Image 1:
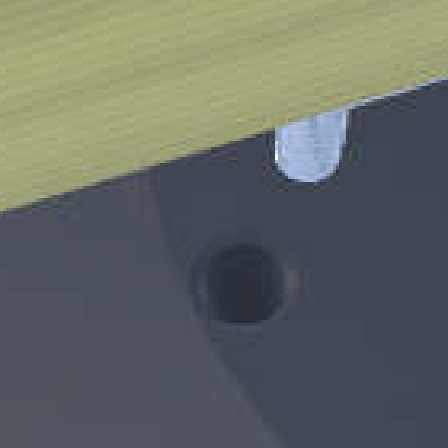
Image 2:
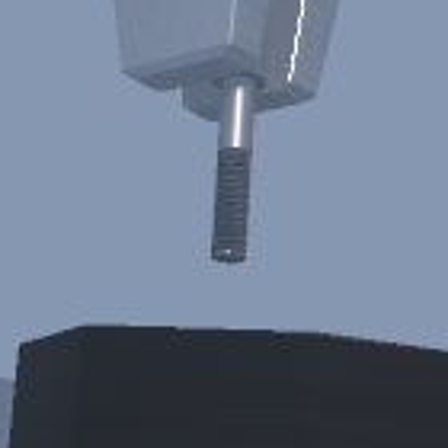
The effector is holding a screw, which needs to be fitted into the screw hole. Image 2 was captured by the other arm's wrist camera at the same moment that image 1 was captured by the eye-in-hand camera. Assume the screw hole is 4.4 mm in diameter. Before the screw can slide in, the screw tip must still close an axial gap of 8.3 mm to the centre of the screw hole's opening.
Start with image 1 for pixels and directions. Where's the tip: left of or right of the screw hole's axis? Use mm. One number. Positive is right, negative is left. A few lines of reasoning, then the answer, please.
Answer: Tip at (307, 154), screw hole at (243, 280)
Gap along the axis ≈ 8.3 mm
Pushed straight in, it lands at (312, 245)
Its miss has a component of 71.6 px right
Scale that way ≈ 20.46 px/mm
Offset = 71.6 / 20.46 = 3.5 mm
Final answer: 3.5
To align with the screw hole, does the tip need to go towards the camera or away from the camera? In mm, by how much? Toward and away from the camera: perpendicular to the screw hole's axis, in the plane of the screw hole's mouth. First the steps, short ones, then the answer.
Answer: Image 1: tip at (307, 154), screw hole at (243, 280)
Image 2: tip at (228, 258), screw hole at (263, 358)
Let g be the gap along the axis, d the offset away from image 1's camera, and s the offset to the right in image 1
s ≈ 3.5 mm
In image 1 it looks 5.1 mm out along the axis: 0.47 g + 0.88 d - 0.03 s = 5.1
In image 2 it looks 8.0 mm out along the axis: 0.99 g + 0.08 d - 0.09 s = 8.0
Solving: g = 8.3 mm, d = 1.5 mm
Final answer: towards, 1.5 mm
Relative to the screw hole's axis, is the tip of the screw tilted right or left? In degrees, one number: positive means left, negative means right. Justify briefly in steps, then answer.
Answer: Tip at (307, 154)
10 mm back along its center line: (326, 30)
If it were straight, that would be at (300, 18)
The difference has a component of 24.5 px right
At about 25.24 px/mm, that's 24.5 / 25.24 = 1.0 mm
Its rear end leans asin(1.0 / 10) = 6° that way, so its tip points left
Final answer: 6
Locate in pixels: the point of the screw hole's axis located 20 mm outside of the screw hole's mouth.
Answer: (212, 35)
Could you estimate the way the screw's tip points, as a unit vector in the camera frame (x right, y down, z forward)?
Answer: [0.00, 0.23, 0.97]
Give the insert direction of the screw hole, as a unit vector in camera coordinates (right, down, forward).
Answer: [0.10, 0.28, 0.95]
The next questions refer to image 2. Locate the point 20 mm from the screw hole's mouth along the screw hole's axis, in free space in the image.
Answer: (280, 119)
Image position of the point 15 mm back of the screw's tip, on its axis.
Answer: (238, 93)
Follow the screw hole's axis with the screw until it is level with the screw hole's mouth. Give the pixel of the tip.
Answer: (220, 357)
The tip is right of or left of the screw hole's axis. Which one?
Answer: left
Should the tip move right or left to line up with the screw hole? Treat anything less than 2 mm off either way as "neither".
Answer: right
